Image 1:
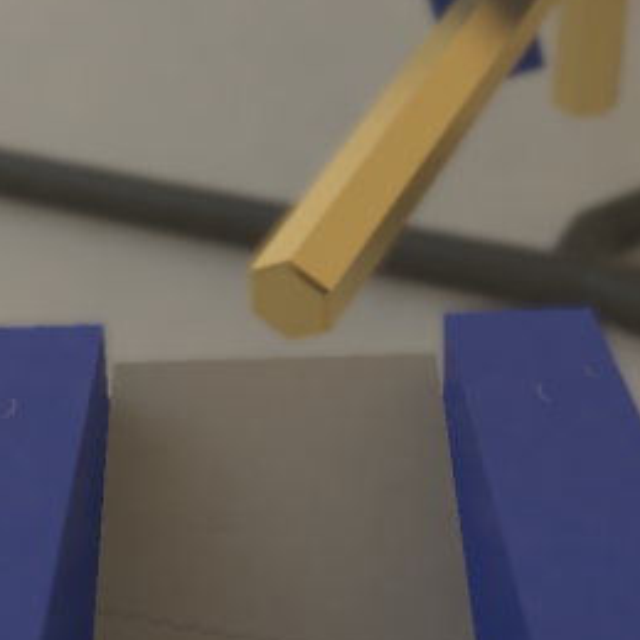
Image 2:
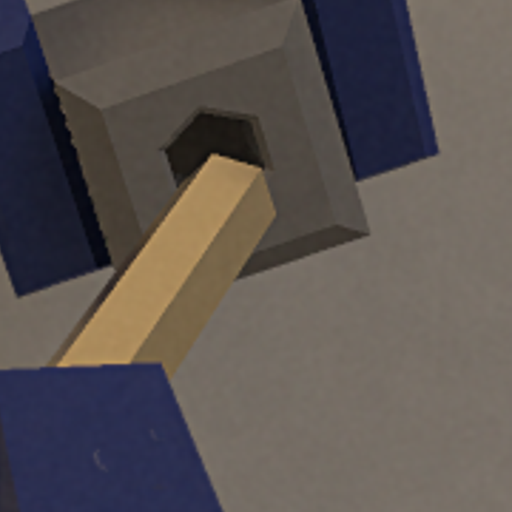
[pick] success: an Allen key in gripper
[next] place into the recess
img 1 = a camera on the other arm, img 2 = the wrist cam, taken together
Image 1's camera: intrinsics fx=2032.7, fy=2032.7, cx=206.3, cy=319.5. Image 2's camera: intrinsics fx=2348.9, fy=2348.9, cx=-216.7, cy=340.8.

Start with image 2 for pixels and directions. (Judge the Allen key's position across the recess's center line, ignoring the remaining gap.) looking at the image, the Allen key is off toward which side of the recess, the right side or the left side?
the left side
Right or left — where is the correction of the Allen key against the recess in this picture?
Right
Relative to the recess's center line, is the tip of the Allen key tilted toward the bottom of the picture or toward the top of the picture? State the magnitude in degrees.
Up, 9 degrees
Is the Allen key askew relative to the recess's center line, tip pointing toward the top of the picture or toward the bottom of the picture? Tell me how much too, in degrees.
Up, 9 degrees
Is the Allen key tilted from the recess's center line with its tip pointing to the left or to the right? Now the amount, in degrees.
Right, 24 degrees
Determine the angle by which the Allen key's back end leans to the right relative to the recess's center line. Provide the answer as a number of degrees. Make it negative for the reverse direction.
-24
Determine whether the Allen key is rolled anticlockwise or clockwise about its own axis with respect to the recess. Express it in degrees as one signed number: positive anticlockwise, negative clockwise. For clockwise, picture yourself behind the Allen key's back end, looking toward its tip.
0
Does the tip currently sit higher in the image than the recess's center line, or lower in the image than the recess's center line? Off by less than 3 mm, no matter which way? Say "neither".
neither
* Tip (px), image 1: [287, 304]
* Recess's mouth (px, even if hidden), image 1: [278, 446]
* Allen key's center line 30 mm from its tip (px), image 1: [467, 57]
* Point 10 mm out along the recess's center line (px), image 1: [274, 331]
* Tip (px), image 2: [229, 197]
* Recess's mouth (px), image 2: [216, 161]
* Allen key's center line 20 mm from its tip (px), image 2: [128, 343]
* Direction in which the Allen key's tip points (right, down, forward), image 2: [0.41, -0.43, 0.80]
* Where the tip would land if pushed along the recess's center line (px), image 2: [200, 151]
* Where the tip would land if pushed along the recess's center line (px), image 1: [292, 433]
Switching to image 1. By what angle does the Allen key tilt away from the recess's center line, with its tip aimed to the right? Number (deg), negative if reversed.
-25
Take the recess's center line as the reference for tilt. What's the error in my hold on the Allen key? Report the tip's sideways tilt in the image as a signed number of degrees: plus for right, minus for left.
-25°
